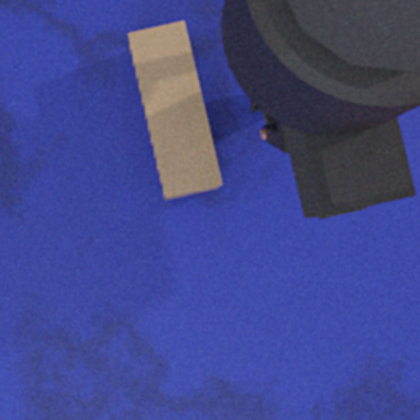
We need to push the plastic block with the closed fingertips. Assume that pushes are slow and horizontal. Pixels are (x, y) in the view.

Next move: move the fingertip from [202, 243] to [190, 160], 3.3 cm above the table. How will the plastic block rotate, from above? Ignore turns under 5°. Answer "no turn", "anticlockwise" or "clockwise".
no turn
